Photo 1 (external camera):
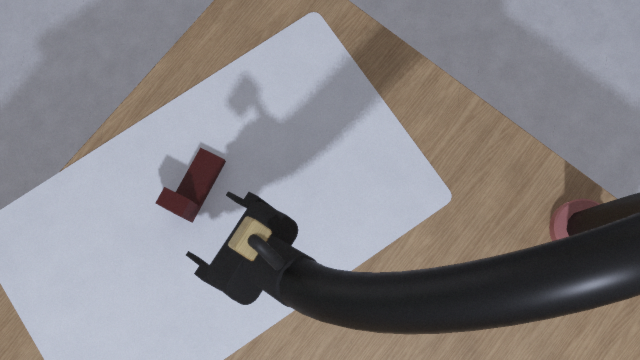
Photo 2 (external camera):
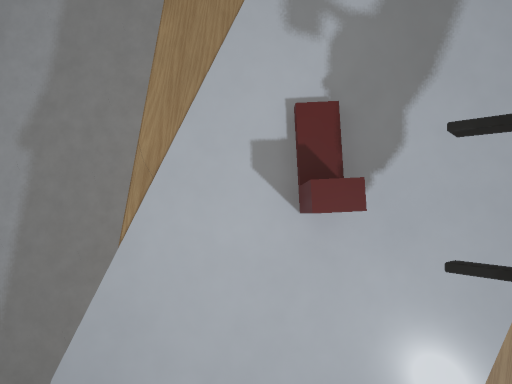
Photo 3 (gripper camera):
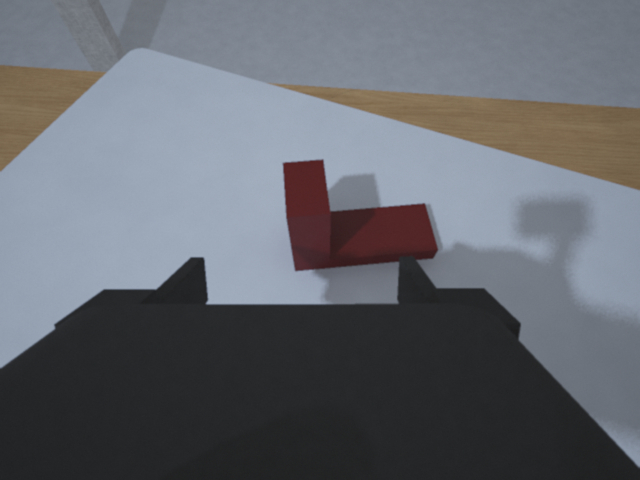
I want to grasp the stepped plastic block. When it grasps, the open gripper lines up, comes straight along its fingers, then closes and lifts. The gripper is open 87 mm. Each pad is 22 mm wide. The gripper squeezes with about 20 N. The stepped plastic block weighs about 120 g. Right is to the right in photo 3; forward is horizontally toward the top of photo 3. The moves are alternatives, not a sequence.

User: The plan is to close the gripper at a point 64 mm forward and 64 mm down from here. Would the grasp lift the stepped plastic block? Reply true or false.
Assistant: true

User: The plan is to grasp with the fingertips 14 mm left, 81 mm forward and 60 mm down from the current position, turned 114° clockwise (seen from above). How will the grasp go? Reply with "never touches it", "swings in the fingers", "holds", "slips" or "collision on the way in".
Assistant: slips

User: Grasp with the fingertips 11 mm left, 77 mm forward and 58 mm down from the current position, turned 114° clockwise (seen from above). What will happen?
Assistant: It slips out as the fingers close.

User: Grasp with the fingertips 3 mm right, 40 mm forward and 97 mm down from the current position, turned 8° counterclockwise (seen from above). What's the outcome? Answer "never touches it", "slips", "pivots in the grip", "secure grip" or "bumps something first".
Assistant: bumps something first

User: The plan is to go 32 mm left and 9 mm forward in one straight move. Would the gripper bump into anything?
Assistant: No

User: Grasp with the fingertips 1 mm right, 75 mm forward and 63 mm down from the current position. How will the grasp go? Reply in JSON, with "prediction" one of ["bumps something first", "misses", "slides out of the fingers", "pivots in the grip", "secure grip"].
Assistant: {"prediction": "secure grip"}

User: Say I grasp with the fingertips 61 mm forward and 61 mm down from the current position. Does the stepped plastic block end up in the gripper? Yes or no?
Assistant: Yes

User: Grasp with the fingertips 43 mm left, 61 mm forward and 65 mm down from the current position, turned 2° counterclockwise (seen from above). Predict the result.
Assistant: A finger hits the stepped plastic block on the way in.

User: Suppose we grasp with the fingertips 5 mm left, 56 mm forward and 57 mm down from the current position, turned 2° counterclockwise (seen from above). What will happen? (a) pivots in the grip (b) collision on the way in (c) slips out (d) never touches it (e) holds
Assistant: e

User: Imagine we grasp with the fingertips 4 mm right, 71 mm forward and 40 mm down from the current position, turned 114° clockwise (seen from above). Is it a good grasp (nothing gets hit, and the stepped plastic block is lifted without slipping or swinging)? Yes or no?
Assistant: Yes
